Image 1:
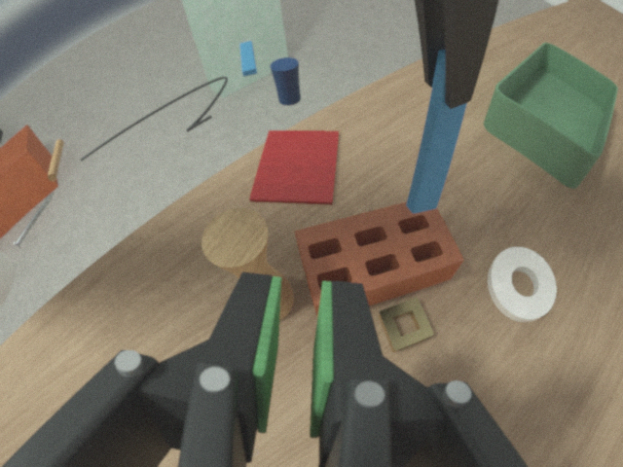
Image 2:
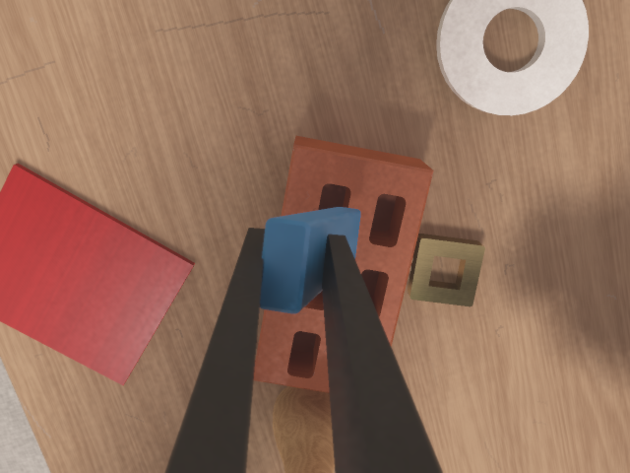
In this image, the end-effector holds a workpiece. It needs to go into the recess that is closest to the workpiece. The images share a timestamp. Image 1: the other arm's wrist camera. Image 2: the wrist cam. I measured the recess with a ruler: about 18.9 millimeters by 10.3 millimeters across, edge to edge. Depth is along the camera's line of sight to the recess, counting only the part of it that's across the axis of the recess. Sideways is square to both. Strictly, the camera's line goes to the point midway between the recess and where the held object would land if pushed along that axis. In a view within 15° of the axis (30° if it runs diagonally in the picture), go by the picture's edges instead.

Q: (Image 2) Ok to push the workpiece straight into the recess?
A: Not yet. Tilt the workpiece's back end 11° right and 11° down in the image, pivoting on its tip. Roll it 5° clockwise, as seen from its back end. Move the workpiece 3.4 mm left and 2.2 mm up in the image. Then push it straight in.

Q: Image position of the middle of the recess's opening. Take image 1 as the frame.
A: (413, 224)

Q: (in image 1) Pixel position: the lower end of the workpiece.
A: (421, 207)

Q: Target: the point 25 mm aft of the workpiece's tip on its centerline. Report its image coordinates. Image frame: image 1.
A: (432, 169)

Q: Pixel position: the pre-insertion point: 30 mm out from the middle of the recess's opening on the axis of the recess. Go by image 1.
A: (423, 194)

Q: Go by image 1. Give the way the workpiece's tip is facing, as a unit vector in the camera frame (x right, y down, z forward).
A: [-0.02, 0.72, 0.70]

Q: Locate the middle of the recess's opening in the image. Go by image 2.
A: (332, 210)

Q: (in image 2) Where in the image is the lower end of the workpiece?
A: (345, 234)

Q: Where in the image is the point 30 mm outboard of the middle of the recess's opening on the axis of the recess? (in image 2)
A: (335, 232)

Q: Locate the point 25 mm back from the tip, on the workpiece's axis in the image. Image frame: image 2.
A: (333, 240)

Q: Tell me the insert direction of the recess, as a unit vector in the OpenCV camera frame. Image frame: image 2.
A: [0.00, -0.27, 0.96]

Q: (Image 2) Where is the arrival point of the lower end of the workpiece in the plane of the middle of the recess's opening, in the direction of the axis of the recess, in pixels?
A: (342, 217)

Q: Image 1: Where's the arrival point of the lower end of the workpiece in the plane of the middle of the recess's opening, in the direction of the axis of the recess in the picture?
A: (413, 229)
